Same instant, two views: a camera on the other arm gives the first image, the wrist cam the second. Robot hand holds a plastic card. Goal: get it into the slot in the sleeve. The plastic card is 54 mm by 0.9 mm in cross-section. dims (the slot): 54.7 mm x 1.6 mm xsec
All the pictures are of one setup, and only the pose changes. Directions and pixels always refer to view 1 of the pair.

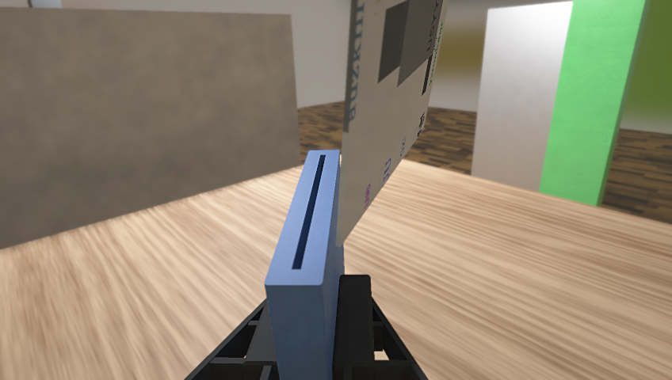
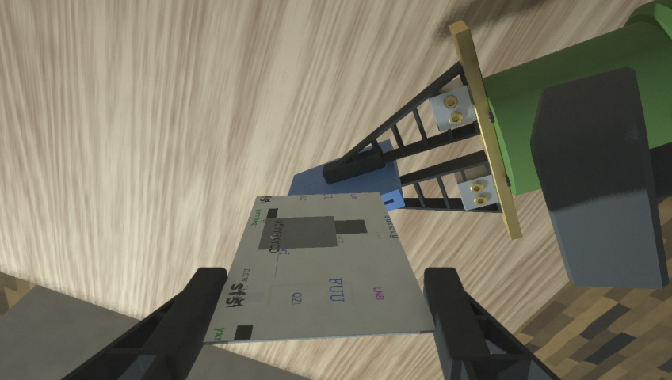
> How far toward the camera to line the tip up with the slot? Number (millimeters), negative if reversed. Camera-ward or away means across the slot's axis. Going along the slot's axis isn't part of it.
1.0
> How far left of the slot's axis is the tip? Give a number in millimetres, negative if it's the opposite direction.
-17.8
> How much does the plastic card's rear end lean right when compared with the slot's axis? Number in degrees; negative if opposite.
5
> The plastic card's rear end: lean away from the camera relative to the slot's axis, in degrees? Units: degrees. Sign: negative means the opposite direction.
-10
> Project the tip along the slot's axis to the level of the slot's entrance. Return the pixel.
(389, 191)
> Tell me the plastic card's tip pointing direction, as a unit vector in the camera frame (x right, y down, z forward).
[-0.05, 0.81, 0.58]
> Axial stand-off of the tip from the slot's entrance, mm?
4.4 mm

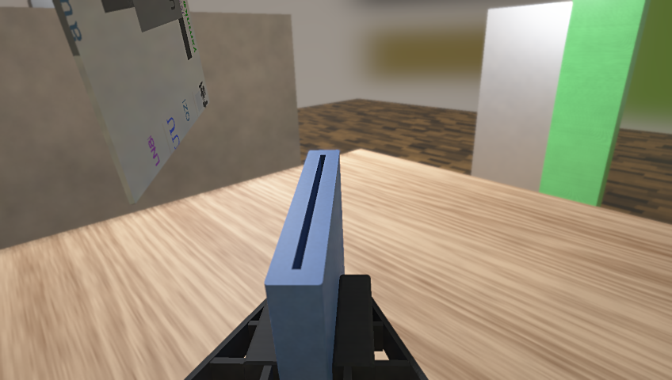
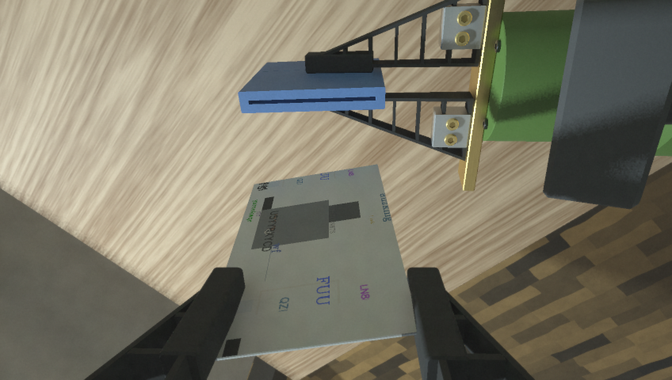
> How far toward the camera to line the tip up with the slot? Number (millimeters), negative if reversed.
7.7
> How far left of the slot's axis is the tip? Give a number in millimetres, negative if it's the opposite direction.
27.0
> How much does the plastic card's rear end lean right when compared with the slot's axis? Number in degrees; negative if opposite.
-1
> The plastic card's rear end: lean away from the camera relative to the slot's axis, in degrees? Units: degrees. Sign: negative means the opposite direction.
-4
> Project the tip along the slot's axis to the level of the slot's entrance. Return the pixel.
(195, 199)
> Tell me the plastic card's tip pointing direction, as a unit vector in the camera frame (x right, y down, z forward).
[0.05, 0.86, 0.50]
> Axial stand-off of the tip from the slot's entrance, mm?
15.0 mm

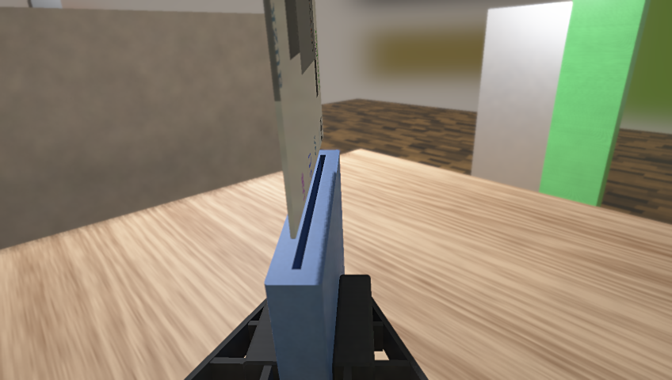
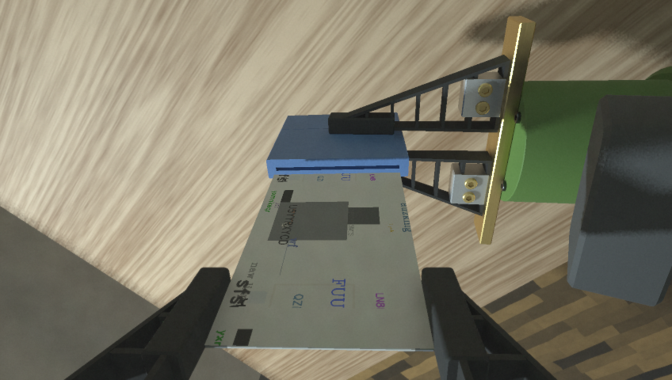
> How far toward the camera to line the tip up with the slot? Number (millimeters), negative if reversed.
0.0
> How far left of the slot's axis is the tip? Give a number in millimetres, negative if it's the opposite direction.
0.0
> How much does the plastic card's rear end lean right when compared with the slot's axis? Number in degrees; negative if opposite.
0
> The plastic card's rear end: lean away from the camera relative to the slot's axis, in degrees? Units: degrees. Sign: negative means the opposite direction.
0
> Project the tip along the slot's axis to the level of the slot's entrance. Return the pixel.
(313, 196)
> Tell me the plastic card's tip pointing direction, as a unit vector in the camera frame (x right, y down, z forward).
[0.04, 0.90, 0.44]
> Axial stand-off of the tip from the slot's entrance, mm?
5.8 mm

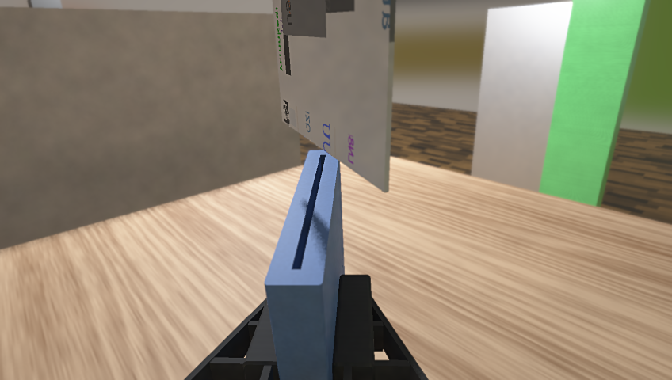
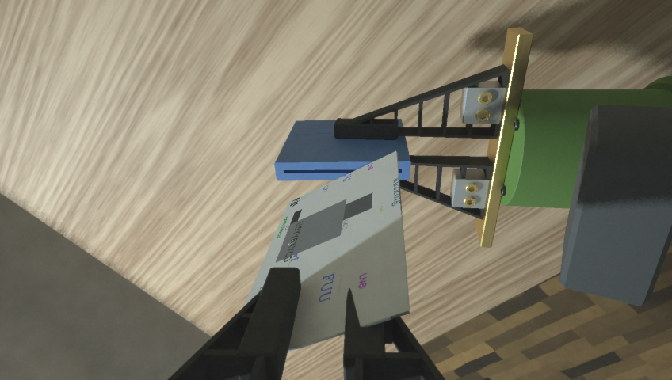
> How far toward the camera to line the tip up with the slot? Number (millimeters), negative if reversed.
-0.4
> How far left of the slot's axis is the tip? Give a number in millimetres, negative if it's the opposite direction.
-2.6
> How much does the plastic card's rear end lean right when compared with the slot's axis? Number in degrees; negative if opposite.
1
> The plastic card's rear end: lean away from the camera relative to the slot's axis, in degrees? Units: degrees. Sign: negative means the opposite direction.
2
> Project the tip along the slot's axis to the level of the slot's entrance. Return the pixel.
(324, 196)
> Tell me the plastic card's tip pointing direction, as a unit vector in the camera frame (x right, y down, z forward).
[0.02, 0.91, 0.41]
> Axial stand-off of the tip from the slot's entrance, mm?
12.0 mm

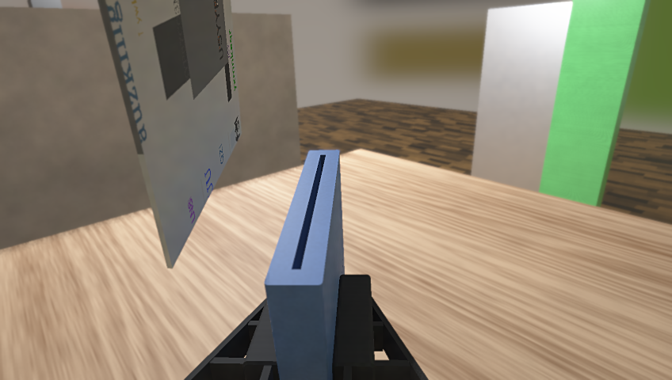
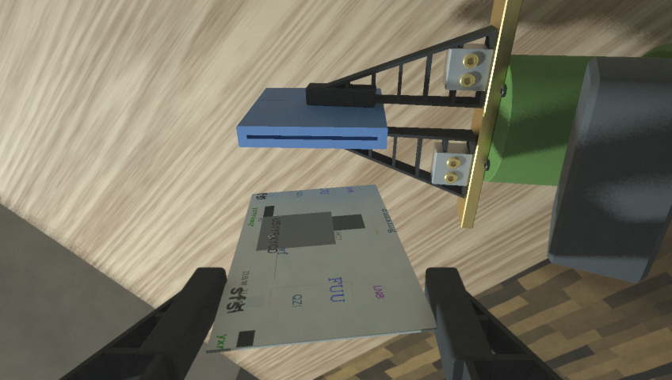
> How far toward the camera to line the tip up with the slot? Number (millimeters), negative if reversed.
5.7
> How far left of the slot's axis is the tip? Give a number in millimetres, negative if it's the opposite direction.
22.2
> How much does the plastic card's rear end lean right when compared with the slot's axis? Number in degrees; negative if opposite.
4
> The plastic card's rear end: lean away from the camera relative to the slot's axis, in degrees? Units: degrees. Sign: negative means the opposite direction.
-9
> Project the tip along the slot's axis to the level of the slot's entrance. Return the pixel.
(217, 199)
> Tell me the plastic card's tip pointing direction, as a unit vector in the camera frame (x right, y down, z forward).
[-0.06, 0.83, 0.56]
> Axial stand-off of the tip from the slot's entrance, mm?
3.9 mm
